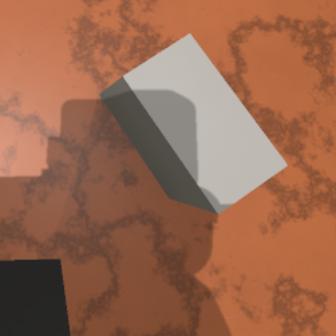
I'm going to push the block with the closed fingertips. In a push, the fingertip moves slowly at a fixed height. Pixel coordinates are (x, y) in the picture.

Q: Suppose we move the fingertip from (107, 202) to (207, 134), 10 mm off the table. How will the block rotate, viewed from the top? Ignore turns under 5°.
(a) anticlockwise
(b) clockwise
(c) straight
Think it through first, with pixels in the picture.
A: In the picture, it goes mostly right.
The center of mass is at (178, 124). Projected to the push's height, it's at (165, 126).
The push's line passes below the center of mass.
Pushing right, below the center of mass, turns it counterclockwise.
Answer: a
